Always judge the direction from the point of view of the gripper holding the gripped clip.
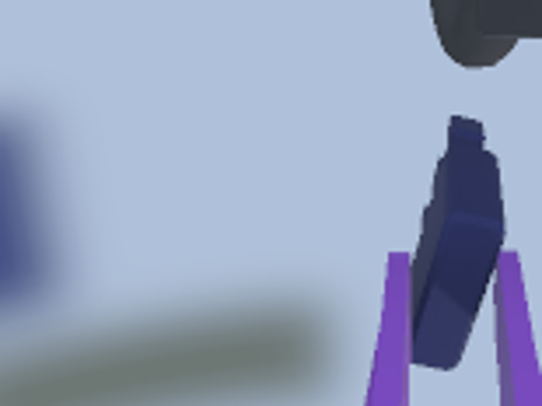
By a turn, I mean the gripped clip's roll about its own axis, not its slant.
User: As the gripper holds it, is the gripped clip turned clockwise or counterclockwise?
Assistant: Clockwise
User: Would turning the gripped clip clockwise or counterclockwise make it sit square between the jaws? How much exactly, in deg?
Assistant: 15° counterclockwise
